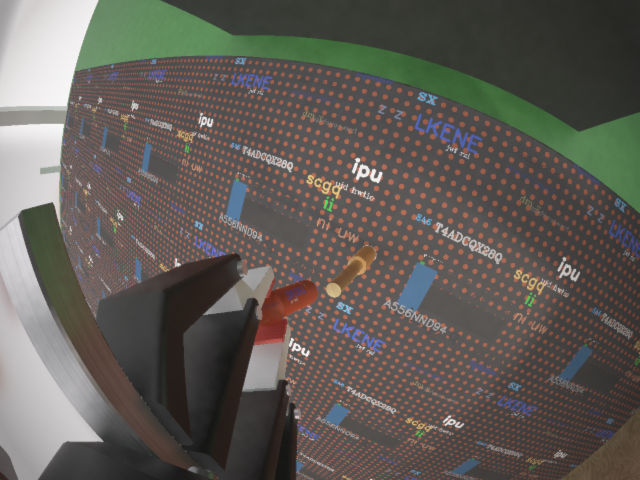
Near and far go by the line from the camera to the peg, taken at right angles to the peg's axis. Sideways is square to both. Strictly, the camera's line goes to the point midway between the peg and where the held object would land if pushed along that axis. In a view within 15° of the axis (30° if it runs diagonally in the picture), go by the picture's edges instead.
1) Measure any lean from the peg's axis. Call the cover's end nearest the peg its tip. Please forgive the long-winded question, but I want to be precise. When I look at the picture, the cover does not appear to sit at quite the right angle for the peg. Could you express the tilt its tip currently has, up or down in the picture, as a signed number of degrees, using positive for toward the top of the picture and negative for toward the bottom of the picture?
-8°
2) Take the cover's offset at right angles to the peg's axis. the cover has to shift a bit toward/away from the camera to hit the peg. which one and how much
toward, 7.8 mm
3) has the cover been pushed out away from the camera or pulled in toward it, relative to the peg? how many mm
pushed out away from the camera, 7.8 mm
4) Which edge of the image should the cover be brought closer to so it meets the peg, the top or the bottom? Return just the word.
bottom
